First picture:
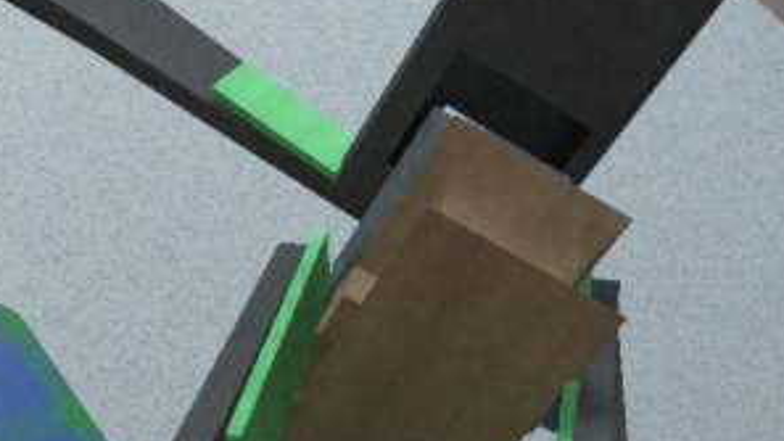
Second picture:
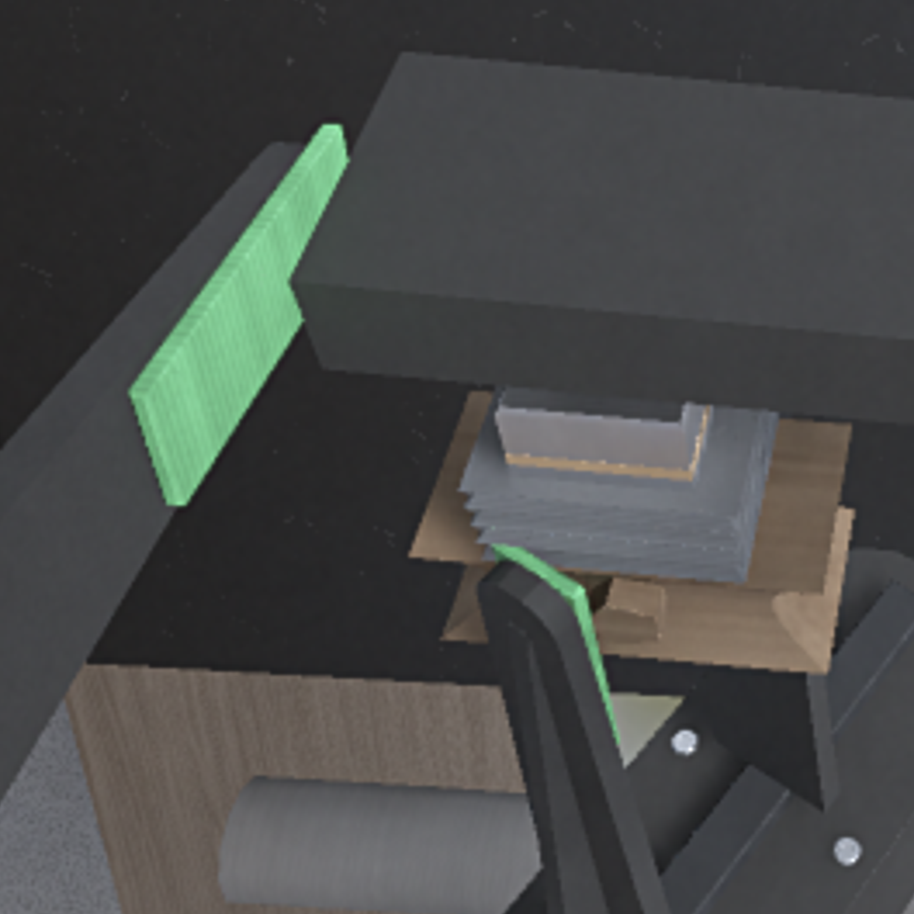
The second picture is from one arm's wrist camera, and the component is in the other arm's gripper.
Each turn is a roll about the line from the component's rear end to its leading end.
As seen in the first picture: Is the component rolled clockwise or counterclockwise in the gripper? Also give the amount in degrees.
27.8 degrees clockwise
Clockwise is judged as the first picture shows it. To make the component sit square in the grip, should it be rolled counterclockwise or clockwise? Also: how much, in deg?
27.8 degrees counterclockwise
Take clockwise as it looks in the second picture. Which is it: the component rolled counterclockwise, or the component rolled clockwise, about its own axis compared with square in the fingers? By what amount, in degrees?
27.8 degrees counterclockwise
